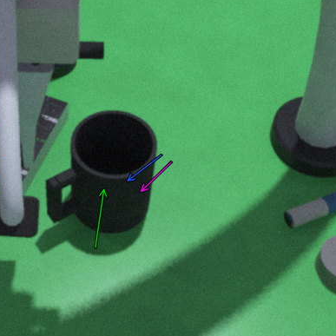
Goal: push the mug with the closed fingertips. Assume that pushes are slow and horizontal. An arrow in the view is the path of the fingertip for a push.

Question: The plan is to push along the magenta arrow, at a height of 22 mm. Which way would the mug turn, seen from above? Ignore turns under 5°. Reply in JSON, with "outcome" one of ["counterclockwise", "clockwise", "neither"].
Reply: {"outcome": "clockwise"}
